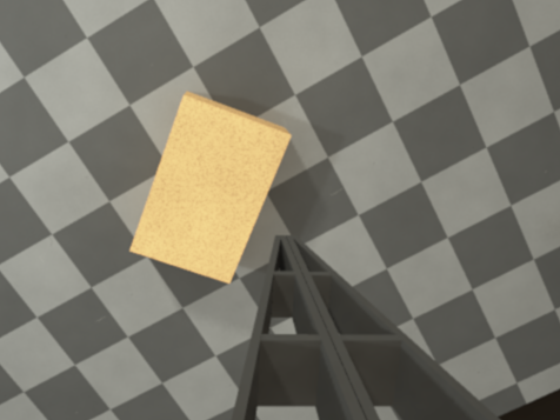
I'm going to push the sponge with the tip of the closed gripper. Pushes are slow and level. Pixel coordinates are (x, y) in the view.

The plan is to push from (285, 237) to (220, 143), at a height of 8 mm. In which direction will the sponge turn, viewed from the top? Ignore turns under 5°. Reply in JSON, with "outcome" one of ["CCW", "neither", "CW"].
{"outcome": "CCW"}
